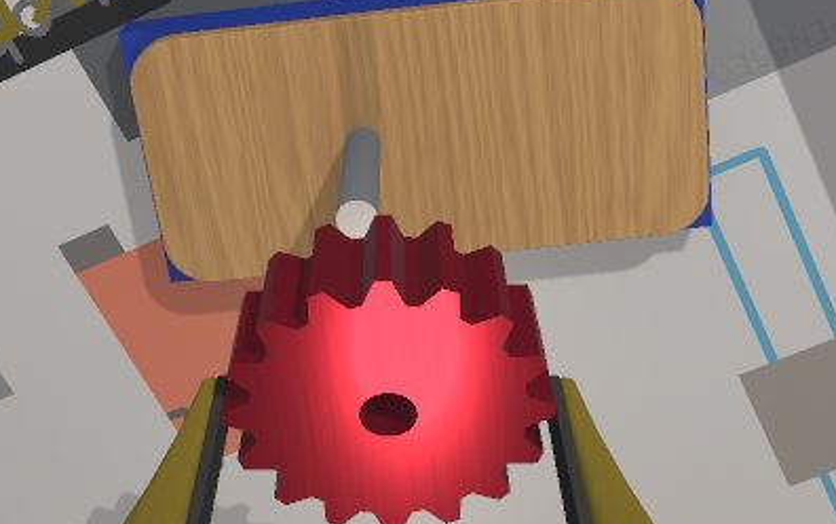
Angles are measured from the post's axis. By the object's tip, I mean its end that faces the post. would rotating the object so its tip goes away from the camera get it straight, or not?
yes

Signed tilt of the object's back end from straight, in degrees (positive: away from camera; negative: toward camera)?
+6°

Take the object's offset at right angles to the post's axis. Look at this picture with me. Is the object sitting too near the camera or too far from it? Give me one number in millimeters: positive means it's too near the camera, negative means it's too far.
-1.0 mm

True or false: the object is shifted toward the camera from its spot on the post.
False

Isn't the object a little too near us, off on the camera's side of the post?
No

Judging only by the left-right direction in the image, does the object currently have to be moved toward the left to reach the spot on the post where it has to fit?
Yes

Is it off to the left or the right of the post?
right
